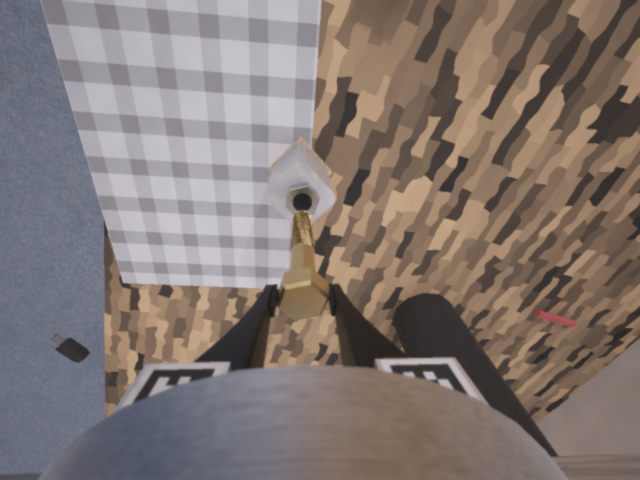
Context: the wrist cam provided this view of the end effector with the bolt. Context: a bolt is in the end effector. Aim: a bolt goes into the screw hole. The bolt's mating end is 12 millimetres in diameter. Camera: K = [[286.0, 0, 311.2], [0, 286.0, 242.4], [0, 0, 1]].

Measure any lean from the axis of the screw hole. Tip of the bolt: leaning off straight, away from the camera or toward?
Toward

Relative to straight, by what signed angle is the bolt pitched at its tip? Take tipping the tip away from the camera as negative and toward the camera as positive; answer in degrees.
+2°

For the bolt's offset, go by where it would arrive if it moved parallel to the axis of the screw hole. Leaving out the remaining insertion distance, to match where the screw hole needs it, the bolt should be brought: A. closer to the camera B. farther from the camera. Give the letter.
A
